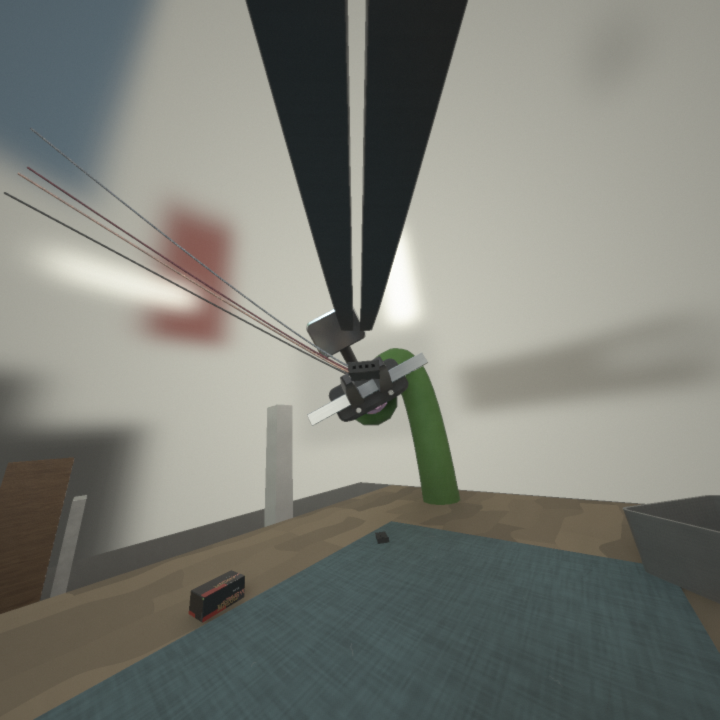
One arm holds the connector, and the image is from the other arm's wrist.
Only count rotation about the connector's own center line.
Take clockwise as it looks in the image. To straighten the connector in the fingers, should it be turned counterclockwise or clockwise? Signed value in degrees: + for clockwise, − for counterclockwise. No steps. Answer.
-23
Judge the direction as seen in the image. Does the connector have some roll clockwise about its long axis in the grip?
Yes
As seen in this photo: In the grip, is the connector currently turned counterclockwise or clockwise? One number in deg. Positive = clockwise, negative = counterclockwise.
+23
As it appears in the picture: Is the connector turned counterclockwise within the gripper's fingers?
No
